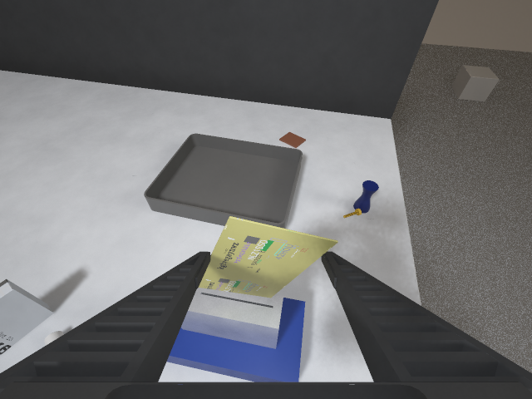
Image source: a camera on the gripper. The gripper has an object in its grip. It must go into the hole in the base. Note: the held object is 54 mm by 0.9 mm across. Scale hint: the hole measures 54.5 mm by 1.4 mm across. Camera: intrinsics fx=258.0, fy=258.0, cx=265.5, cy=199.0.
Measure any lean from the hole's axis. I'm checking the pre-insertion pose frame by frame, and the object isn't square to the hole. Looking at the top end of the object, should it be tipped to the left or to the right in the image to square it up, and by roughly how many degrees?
To the left, about 19°

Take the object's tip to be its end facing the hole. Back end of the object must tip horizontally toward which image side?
Left

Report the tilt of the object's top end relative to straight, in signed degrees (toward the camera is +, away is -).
+9°

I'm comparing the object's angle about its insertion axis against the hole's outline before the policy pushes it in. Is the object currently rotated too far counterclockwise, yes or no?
Yes.

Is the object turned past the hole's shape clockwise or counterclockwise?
counterclockwise
